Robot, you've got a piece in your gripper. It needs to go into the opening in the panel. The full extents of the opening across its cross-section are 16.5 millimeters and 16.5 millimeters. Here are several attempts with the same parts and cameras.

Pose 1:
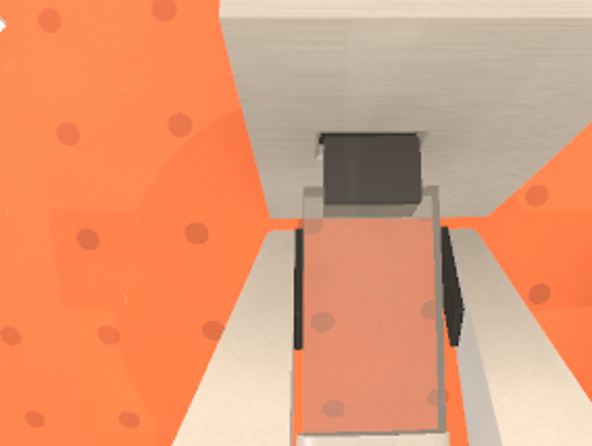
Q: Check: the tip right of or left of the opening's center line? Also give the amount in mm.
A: 0.0 mm
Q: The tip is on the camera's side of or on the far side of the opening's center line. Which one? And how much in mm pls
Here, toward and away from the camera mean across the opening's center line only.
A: 0.0 mm
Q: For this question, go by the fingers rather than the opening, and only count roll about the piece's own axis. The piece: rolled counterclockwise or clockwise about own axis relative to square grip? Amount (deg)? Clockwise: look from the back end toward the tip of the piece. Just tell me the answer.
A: 0.0°
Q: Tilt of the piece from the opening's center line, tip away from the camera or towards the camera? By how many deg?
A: 0.0°

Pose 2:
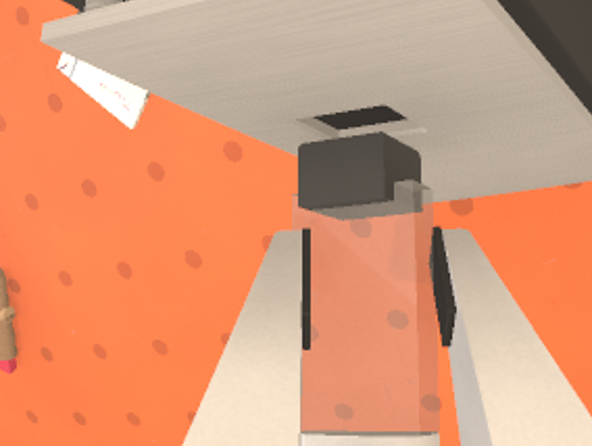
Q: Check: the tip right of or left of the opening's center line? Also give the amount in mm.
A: Right, 0.2 mm
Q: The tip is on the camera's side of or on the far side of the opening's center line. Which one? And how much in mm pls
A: Camera's side, 0.2 mm
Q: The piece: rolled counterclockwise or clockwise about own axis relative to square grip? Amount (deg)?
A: Counterclockwise, 29.5°
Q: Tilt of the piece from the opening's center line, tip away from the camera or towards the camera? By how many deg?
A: 0.0°

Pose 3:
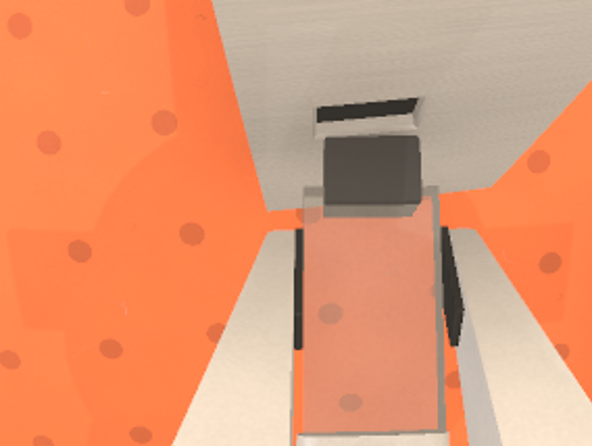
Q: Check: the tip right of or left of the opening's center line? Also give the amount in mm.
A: Left, 0.6 mm
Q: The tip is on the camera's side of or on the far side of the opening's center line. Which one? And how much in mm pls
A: Far side, 8.6 mm
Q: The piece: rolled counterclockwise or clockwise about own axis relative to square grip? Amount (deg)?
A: 0.0°
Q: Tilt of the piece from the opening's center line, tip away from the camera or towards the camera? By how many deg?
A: Away, 0.6°

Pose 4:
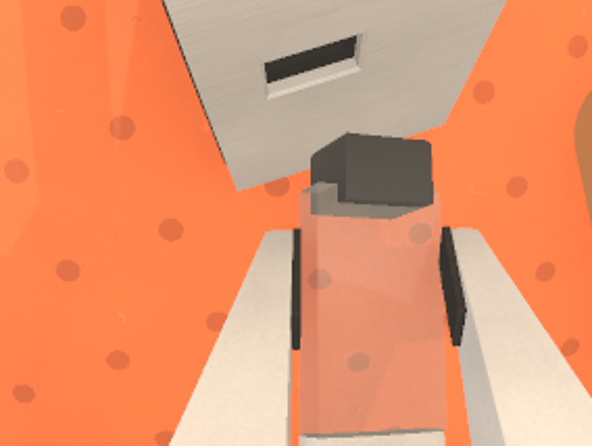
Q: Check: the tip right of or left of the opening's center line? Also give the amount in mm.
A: Right, 4.0 mm
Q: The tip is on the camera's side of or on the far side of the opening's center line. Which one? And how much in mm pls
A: Far side, 4.8 mm
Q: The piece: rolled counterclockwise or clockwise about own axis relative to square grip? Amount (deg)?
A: Clockwise, 21.0°

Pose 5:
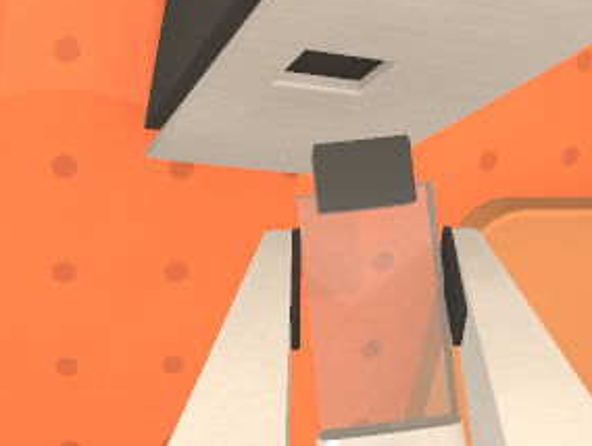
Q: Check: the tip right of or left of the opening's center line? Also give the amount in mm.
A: Right, 3.5 mm
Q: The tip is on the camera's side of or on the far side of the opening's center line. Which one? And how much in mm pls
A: Camera's side, 3.1 mm
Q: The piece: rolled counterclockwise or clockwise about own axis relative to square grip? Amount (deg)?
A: Clockwise, 0.5°
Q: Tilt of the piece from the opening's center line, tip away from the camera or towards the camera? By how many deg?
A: Towards, 8.9°

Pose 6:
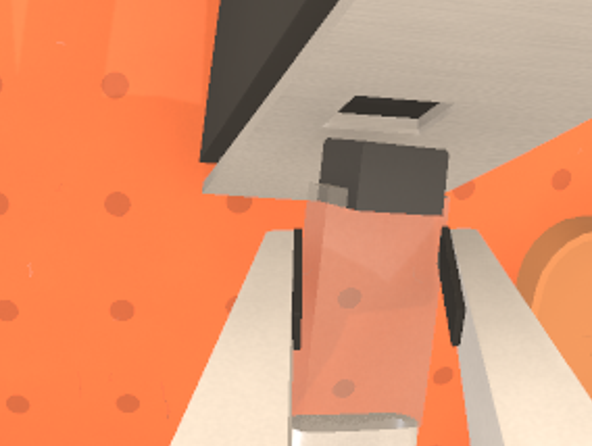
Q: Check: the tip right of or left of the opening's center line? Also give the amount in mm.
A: Left, 0.9 mm
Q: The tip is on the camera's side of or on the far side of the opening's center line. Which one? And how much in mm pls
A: Far side, 2.1 mm
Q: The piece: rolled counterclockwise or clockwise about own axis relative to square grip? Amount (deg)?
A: Clockwise, 22.1°
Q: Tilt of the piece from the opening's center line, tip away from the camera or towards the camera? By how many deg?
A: Towards, 14.2°

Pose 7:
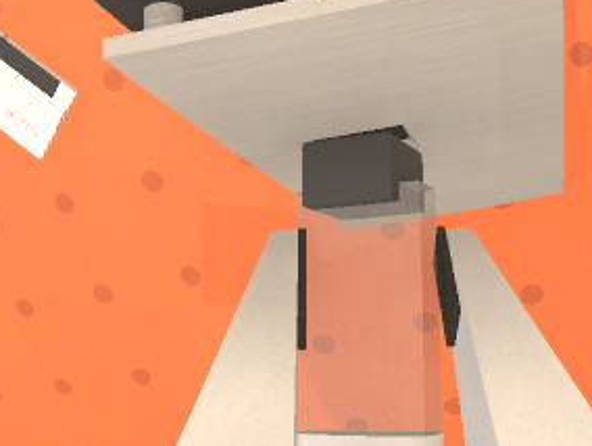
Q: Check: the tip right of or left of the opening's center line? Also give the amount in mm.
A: Right, 0.4 mm
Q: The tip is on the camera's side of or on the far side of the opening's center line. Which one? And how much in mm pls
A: Camera's side, 3.2 mm
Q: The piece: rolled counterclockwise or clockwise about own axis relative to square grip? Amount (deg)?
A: Counterclockwise, 26.6°
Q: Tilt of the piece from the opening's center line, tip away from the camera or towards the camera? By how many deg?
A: Towards, 1.5°

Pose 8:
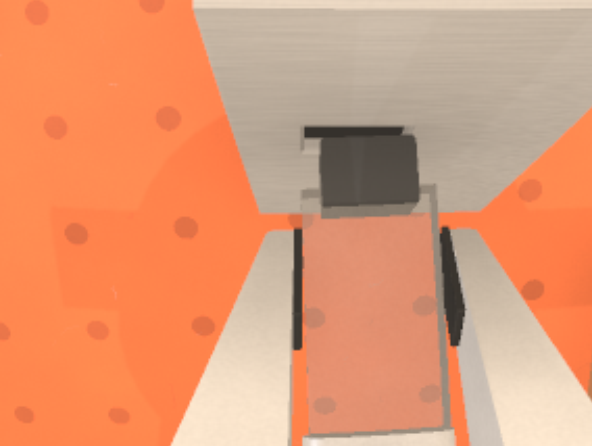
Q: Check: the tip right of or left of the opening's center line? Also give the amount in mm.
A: Right, 1.6 mm
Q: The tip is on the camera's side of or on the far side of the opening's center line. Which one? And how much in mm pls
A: Far side, 2.8 mm
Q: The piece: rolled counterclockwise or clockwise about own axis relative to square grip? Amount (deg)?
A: 0.0°
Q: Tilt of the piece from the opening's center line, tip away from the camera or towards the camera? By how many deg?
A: Towards, 0.1°
